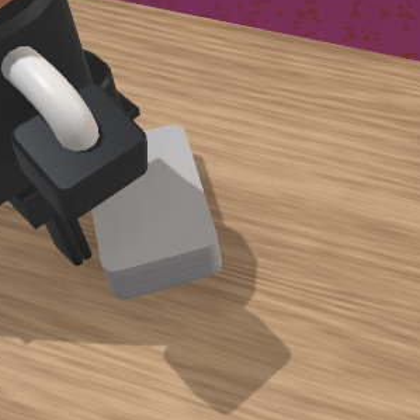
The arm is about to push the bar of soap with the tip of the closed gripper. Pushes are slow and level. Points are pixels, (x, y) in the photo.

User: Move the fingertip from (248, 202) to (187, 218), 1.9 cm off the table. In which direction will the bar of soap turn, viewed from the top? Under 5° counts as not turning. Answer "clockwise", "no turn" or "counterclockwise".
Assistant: clockwise
